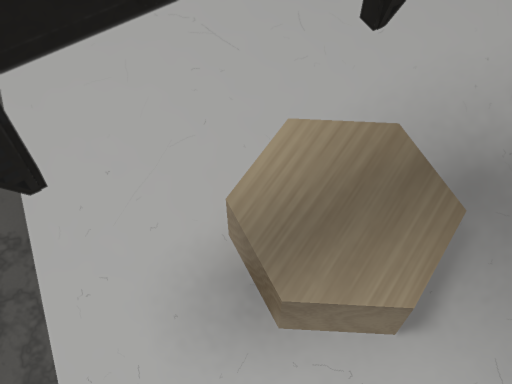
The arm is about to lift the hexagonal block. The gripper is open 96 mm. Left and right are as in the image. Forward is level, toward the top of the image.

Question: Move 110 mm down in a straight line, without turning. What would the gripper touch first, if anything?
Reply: The hexagonal block
